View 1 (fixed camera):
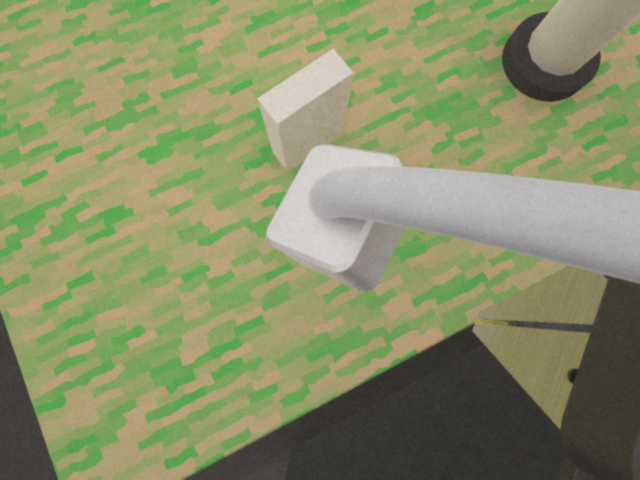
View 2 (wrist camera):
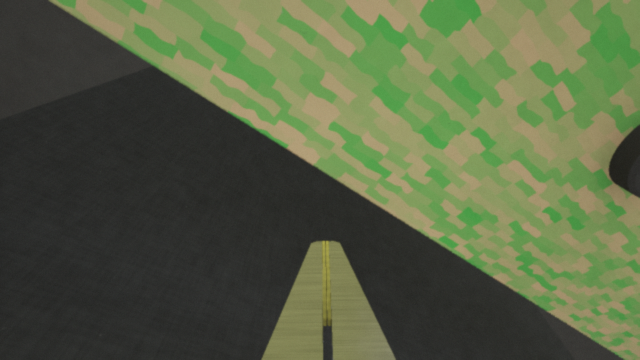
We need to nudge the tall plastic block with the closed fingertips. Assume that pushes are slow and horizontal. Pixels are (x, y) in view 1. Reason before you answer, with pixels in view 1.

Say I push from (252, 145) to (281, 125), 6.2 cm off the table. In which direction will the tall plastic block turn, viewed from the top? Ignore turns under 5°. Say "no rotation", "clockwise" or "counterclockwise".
Center of mass: (307, 118)
The line of the push goes through the center of mass.
That leaves almost no lever to turn it.
Answer: no rotation
